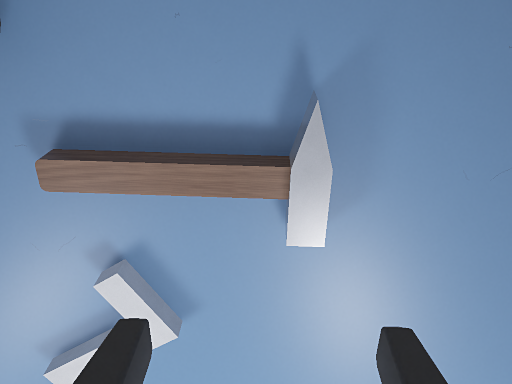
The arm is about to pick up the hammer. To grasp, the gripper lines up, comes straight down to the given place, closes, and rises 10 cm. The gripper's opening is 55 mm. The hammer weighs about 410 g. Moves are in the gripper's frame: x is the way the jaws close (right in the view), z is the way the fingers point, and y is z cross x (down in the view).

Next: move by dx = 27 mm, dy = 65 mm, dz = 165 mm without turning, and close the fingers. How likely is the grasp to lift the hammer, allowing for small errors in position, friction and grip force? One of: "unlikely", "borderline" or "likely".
likely
